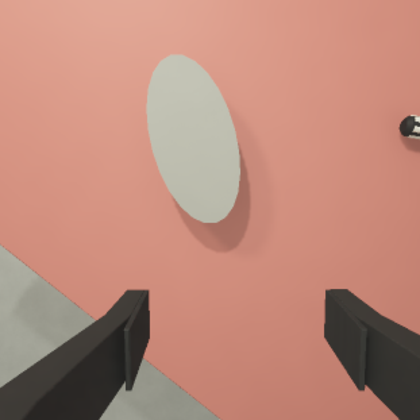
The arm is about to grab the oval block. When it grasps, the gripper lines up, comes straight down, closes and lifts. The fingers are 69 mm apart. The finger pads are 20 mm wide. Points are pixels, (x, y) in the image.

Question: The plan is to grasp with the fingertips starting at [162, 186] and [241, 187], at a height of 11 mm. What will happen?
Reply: It's held firmly, and lifts cleanly.
